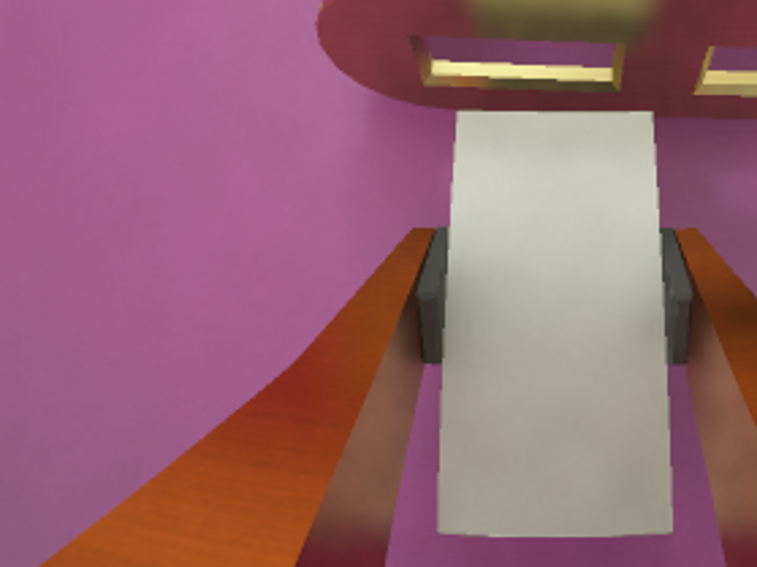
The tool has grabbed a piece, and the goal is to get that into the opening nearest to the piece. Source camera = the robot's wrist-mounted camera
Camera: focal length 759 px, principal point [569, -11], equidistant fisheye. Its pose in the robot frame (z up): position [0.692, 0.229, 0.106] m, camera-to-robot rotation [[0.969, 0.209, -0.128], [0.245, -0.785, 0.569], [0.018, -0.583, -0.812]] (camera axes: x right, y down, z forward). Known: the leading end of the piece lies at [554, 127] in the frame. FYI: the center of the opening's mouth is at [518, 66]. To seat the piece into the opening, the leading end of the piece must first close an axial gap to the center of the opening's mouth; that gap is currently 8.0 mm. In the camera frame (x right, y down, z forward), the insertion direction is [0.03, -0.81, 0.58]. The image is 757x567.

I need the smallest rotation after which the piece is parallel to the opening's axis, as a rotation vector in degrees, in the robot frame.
[0, 0, -2]

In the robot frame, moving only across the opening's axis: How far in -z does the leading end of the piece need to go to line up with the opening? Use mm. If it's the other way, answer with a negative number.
-2

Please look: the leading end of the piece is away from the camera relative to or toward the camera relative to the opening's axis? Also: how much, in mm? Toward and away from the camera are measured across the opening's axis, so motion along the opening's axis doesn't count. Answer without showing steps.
away, 2 mm

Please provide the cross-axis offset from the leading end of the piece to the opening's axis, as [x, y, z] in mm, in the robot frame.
[-5.2, -1.1, 2.0]

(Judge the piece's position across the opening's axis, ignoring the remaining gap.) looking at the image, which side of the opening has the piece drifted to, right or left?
right

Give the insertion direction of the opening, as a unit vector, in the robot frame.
[-0.21, 0.98, 0.00]

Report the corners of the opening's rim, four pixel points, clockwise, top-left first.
[418, 40], [616, 48], [611, 88], [430, 81]

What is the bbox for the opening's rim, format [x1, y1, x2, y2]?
[418, 40, 616, 88]

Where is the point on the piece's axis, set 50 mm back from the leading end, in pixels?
[555, 518]

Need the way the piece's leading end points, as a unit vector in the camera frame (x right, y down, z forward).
[-0.01, -0.81, 0.59]

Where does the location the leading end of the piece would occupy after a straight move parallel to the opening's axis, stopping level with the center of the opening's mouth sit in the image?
[557, 74]

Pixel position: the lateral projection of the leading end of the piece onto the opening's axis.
[514, 118]
